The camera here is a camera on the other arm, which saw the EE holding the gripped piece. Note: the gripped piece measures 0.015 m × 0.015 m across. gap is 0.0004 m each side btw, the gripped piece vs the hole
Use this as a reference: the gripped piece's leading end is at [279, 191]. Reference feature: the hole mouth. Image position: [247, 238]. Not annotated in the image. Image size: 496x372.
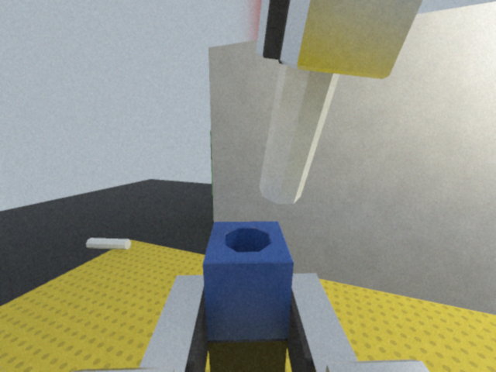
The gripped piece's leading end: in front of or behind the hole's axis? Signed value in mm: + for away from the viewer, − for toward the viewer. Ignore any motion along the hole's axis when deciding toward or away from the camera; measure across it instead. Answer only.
12.5
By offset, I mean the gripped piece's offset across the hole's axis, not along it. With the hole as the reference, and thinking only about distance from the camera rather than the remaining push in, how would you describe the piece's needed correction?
Closer to the camera
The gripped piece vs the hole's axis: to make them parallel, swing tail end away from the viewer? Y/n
yes
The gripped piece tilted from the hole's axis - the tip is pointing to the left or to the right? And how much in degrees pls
8° left
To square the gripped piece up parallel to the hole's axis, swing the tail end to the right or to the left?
left
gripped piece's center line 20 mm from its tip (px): [291, 143]
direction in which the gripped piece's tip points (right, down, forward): [-0.11, 0.82, 0.56]
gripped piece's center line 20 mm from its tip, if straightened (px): [282, 138]
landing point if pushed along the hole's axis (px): [278, 223]
